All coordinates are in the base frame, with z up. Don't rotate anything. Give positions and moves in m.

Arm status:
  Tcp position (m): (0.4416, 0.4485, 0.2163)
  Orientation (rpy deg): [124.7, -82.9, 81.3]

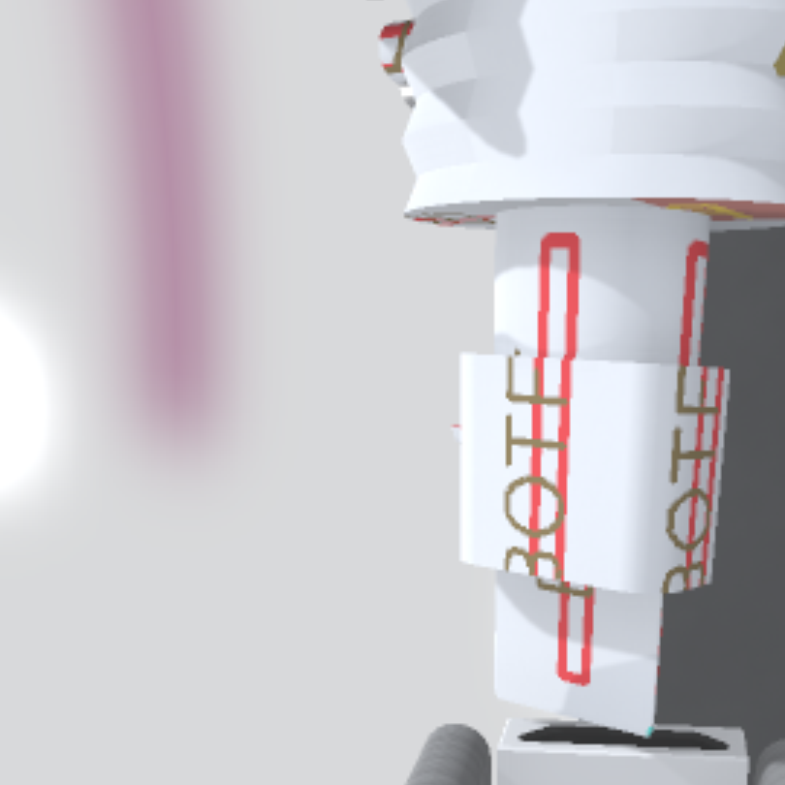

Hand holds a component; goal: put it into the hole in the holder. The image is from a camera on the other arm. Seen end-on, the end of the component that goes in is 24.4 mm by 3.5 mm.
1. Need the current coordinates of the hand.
(0.4416, 0.4485, 0.2163)
